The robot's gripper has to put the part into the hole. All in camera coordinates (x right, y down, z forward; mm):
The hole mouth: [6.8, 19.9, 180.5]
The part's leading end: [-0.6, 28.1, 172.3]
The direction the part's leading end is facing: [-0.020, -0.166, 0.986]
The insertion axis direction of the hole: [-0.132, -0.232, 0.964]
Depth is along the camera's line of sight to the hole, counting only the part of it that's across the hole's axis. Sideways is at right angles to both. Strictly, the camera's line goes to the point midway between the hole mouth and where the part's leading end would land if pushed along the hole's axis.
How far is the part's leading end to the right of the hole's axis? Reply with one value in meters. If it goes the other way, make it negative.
-0.0103
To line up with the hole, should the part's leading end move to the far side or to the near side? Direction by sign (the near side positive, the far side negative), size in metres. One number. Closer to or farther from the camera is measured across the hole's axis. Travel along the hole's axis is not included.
0.0026
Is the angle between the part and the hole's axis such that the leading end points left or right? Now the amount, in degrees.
Right, 5 degrees
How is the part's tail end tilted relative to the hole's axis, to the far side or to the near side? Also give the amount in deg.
Near side, 6 degrees
